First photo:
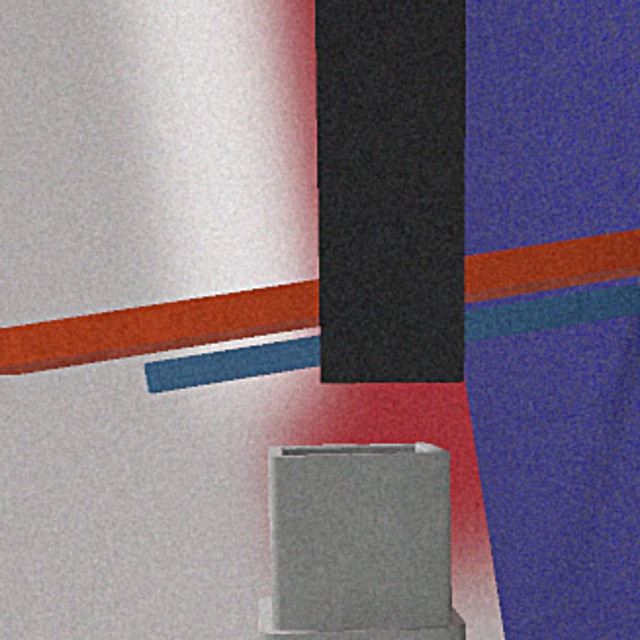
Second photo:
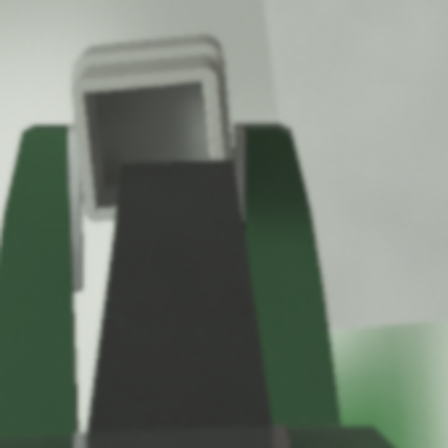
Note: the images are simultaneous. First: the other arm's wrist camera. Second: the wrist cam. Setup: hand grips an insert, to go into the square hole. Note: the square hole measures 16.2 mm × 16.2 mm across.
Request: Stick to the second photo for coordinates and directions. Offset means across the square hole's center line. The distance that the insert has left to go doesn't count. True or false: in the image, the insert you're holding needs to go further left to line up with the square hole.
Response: True
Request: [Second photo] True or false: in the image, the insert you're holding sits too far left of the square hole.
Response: False
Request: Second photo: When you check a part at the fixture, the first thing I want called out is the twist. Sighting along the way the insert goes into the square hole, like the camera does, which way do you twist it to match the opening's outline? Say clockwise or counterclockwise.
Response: counterclockwise
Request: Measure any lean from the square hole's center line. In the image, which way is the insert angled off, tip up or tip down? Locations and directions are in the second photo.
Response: Tip up
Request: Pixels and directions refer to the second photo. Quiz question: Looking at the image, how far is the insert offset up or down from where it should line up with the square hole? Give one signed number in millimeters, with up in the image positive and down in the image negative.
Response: -8.0 mm
